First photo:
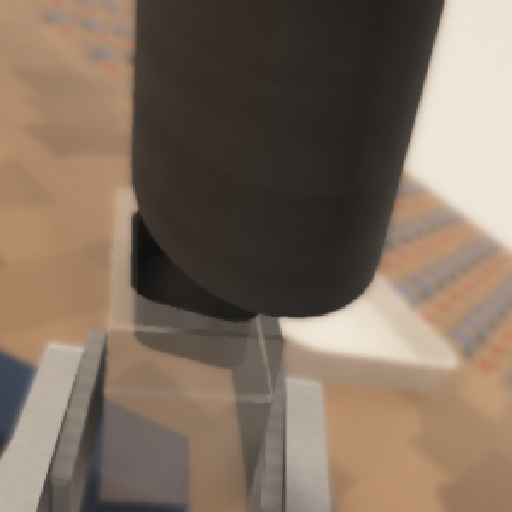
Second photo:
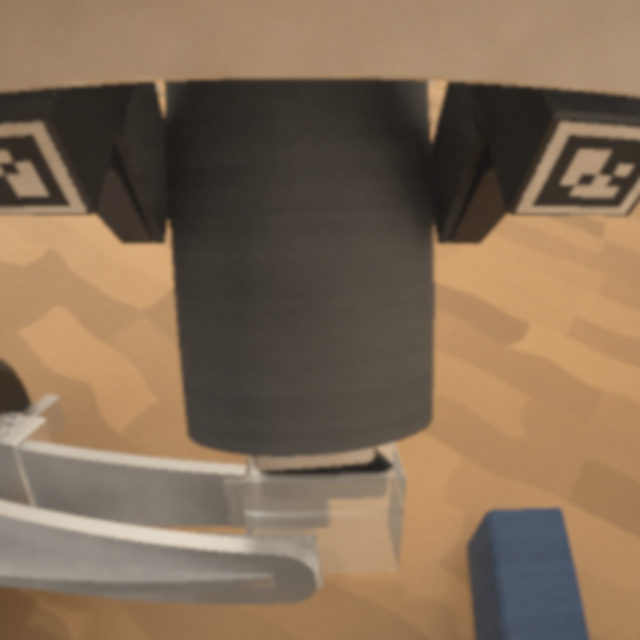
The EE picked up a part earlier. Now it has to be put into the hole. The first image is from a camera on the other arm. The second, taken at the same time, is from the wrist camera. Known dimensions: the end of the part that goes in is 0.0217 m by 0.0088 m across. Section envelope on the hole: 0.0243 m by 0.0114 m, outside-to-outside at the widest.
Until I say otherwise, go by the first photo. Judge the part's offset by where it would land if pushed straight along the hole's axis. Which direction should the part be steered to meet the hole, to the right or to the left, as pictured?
It should be steered to the left.
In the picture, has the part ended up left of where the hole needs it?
No
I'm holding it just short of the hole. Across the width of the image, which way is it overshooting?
To the right.
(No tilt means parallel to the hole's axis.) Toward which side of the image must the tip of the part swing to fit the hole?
Left
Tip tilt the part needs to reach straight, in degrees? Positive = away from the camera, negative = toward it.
-3°
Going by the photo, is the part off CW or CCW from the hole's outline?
It's off 4° CCW.
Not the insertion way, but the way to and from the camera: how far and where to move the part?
1.7 mm farther from the camera
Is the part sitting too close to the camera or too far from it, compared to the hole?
Too close
